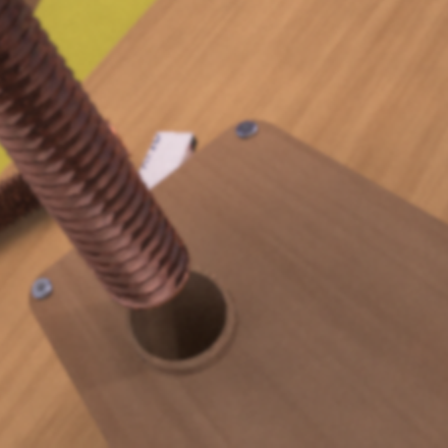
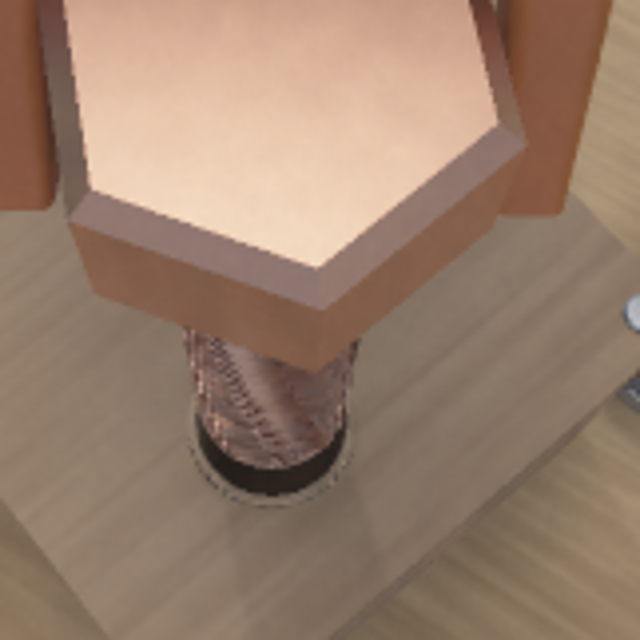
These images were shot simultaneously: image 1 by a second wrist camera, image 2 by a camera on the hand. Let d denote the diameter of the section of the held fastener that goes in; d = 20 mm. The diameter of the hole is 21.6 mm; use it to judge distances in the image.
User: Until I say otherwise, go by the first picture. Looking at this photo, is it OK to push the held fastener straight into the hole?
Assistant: Yes. It's lined up and straight, so slide it straight in.
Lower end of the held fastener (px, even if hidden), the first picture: (146, 269)
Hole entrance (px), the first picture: (176, 313)
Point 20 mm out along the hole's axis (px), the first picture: (134, 252)
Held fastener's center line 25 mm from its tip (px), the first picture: (90, 188)
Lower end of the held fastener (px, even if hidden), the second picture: (271, 397)
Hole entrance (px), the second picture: (271, 420)
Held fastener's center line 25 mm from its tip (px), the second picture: (271, 351)
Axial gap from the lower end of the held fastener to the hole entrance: 1.4 cm
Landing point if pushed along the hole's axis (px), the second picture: (271, 419)
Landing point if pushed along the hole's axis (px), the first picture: (176, 312)
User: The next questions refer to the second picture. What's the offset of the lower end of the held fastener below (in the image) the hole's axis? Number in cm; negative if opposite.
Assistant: 0.0
